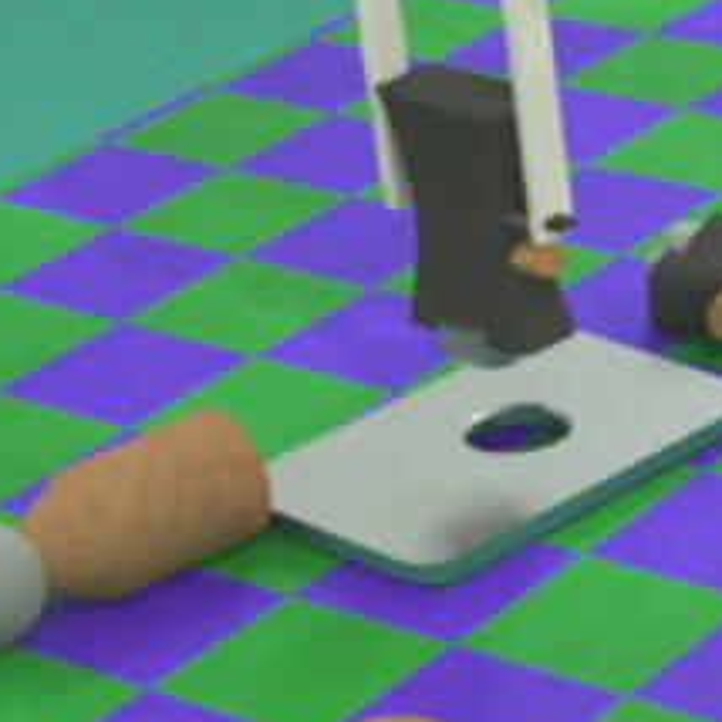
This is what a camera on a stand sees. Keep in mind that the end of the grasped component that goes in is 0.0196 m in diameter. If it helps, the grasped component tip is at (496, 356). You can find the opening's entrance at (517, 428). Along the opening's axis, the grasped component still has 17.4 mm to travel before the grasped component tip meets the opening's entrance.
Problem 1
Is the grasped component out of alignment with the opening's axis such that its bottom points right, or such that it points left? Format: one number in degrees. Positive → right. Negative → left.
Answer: 1.3
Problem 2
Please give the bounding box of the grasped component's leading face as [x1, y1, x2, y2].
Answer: [466, 343, 526, 369]
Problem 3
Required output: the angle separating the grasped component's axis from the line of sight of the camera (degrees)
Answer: 65.9°
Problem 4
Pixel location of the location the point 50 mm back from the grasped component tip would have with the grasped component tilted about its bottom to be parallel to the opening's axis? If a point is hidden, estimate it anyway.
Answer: (468, 101)
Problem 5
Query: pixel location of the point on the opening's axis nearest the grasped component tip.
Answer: (507, 344)
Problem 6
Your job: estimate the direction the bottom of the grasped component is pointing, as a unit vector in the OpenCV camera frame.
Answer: [0.10, 0.87, 0.49]
